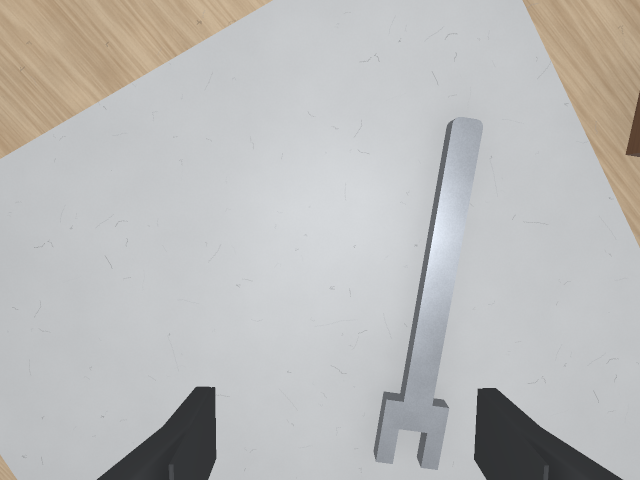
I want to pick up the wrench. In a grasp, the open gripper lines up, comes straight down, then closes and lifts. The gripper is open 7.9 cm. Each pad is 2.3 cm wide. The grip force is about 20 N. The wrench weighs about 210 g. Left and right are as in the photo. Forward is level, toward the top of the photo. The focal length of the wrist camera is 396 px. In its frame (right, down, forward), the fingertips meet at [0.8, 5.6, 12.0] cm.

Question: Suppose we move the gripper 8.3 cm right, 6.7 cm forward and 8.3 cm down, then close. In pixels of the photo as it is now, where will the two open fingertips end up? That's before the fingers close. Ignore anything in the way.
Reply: [421, 201] and [578, 203]

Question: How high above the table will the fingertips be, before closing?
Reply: 0.5 cm

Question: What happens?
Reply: It's held firmly, and lifts cleanly.

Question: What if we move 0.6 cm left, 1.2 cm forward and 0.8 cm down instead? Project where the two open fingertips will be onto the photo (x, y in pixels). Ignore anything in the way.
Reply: [201, 374] and [448, 375]

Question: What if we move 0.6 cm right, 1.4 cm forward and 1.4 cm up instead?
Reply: [223, 403] and [519, 404]

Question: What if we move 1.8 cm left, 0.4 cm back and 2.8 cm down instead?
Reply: [185, 391] and [396, 392]

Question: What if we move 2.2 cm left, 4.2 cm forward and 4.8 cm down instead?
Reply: [189, 261] and [380, 262]
